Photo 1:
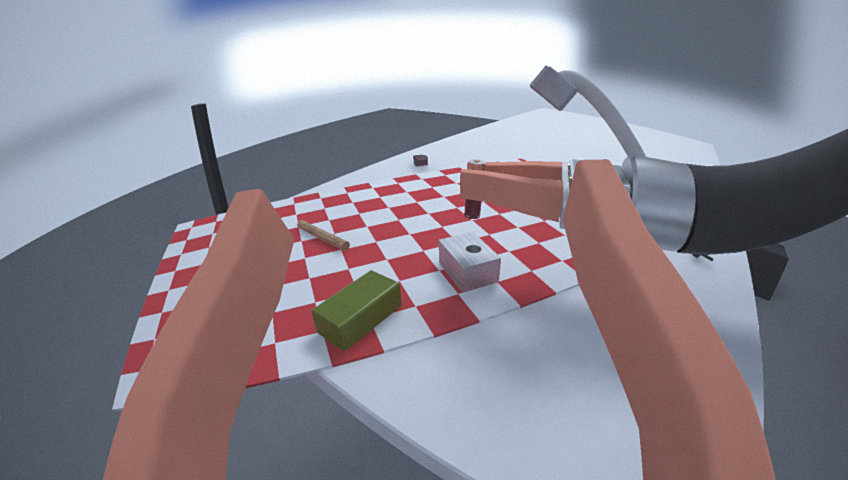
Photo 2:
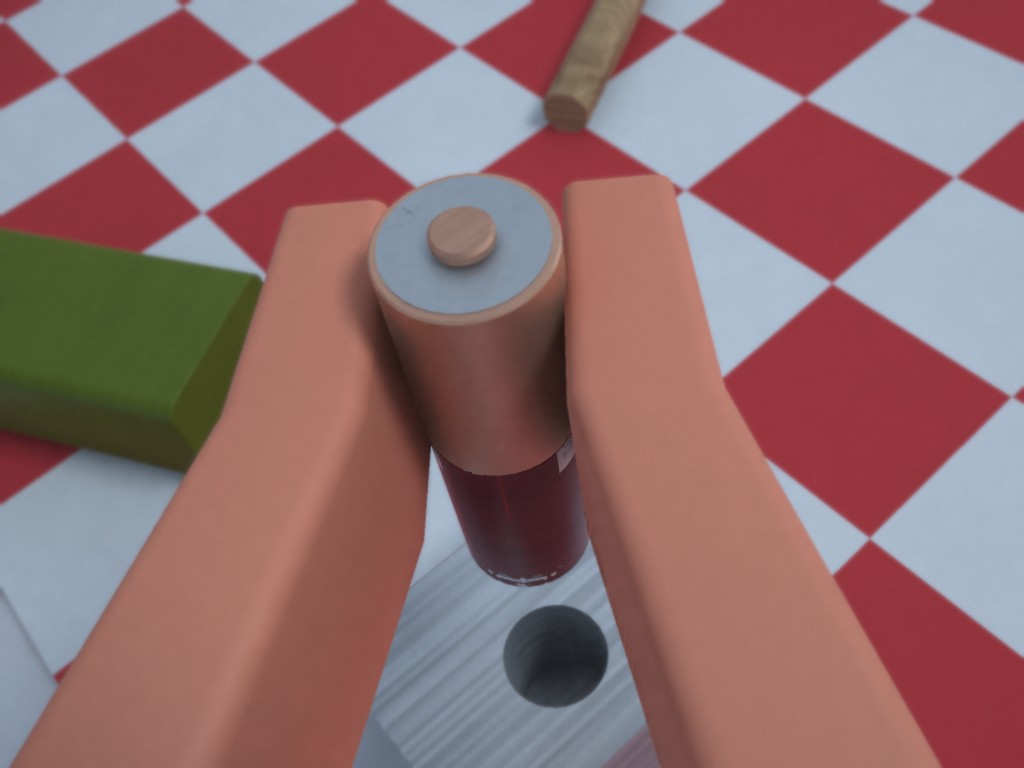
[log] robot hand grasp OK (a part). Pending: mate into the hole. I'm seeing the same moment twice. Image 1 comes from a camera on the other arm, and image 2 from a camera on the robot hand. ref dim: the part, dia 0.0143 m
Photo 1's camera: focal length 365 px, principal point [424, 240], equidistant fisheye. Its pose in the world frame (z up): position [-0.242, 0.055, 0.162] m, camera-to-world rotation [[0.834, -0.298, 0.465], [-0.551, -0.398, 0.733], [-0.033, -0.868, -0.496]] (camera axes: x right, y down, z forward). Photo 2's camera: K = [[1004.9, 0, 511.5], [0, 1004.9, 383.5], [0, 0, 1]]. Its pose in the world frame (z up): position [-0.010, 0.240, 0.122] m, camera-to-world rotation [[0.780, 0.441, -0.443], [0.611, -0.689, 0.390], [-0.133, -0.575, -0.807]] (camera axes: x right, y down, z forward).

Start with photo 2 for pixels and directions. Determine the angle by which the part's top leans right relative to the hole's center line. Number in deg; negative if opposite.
1
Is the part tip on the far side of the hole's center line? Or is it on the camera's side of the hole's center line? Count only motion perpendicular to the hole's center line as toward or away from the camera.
Far side
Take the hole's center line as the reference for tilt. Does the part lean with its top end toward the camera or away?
toward
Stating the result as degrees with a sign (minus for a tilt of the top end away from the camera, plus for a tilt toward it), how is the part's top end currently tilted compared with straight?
+3°
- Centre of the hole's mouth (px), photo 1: [473, 248]
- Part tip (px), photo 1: [472, 215]
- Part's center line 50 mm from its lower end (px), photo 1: [476, 161]
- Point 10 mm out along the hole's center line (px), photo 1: [473, 239]
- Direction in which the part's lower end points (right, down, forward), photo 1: [-0.02, 0.87, 0.49]
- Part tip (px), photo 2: [528, 528]
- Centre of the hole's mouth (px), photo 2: [555, 654]
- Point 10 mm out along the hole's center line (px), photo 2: [547, 627]
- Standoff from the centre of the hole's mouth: 3.34 cm
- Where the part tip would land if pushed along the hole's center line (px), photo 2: [556, 637]
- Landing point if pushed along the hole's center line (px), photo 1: [471, 248]
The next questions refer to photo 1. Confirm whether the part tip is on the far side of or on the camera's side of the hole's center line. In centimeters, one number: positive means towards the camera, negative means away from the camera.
-0.07
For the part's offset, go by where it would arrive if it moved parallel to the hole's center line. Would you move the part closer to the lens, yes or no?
Yes
